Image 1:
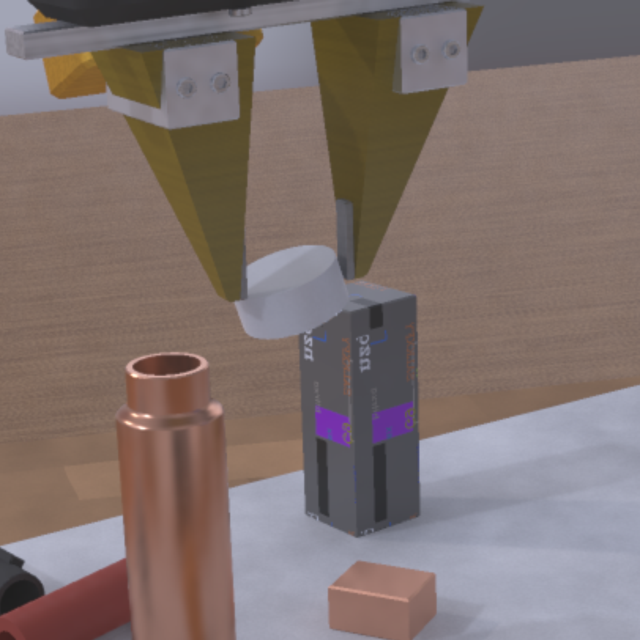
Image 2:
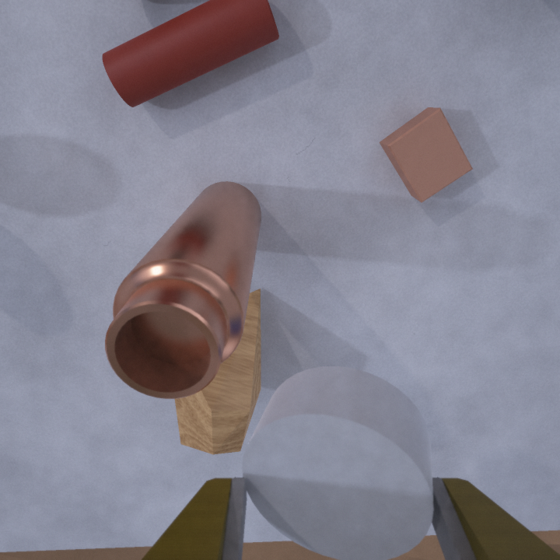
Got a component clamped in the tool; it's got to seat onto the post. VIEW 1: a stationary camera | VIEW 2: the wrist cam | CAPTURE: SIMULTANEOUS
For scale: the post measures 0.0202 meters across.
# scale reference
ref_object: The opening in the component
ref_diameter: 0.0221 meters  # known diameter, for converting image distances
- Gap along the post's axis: 10 mm
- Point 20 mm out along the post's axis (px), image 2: (122, 440)
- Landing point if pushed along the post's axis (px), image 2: (336, 395)

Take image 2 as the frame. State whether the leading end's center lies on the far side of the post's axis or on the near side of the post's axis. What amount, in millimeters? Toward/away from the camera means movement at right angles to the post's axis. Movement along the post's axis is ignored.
Far side, 5 mm

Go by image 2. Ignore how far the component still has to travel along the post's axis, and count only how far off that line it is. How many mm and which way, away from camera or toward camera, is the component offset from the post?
5 mm away from the camera.
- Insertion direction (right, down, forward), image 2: [0.00, -0.39, 0.92]
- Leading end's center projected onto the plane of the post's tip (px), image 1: (297, 351)

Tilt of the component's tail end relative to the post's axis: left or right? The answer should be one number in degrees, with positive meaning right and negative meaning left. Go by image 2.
-17

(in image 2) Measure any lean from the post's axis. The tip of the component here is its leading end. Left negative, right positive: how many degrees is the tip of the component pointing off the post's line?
17°
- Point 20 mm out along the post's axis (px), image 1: (161, 284)
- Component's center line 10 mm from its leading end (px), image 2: (332, 485)
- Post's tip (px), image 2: (162, 353)
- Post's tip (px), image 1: (166, 364)
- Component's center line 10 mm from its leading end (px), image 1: (283, 275)
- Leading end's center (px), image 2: (344, 434)
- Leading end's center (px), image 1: (296, 312)

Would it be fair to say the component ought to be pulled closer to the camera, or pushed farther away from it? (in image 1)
pulled
